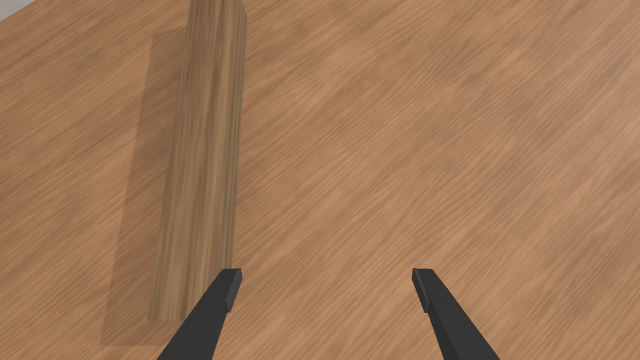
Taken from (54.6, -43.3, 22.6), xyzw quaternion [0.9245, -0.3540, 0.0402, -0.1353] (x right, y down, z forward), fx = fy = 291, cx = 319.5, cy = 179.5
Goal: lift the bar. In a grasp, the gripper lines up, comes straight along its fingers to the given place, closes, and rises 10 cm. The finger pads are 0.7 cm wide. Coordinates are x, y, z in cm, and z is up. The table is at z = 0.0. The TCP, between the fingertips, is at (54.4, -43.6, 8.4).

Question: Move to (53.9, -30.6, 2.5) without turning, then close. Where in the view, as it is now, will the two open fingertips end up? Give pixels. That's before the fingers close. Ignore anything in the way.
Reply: (154, 140) and (258, 139)

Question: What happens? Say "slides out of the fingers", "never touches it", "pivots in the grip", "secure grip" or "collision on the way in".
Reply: secure grip

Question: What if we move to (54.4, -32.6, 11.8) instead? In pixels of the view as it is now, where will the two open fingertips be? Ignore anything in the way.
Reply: (68, 78) and (247, 76)

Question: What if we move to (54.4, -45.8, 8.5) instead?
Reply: (270, 310) and (448, 311)

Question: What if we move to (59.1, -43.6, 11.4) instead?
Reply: (315, 191) and (518, 190)
